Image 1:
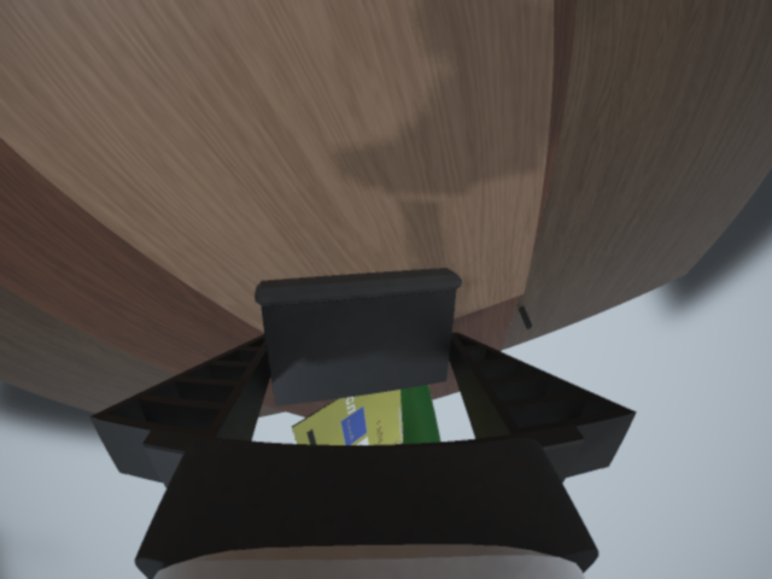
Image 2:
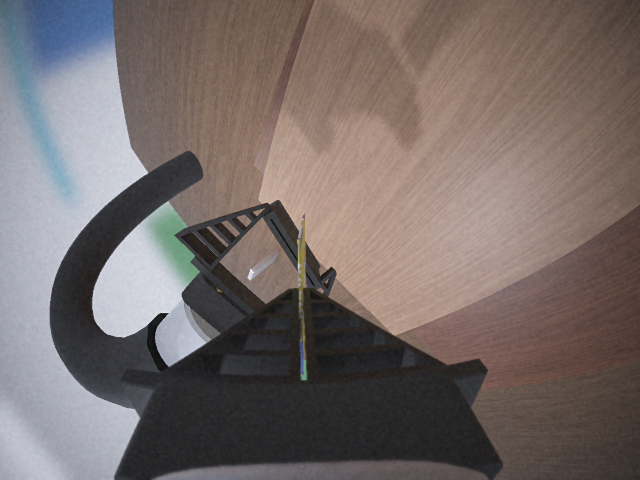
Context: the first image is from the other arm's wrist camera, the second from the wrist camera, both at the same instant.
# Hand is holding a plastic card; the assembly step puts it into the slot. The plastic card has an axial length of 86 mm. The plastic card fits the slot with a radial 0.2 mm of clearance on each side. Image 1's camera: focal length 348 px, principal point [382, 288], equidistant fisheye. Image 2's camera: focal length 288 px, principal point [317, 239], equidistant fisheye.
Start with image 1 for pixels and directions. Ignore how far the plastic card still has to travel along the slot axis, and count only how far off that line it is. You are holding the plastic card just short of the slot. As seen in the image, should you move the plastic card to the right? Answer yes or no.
Yes
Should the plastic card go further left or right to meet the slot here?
right
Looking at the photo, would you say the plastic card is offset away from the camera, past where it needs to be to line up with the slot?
Yes
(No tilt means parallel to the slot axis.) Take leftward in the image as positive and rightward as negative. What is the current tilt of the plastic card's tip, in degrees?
5°
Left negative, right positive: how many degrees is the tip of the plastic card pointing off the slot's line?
-5°
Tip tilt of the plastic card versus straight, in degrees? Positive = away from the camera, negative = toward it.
-2°
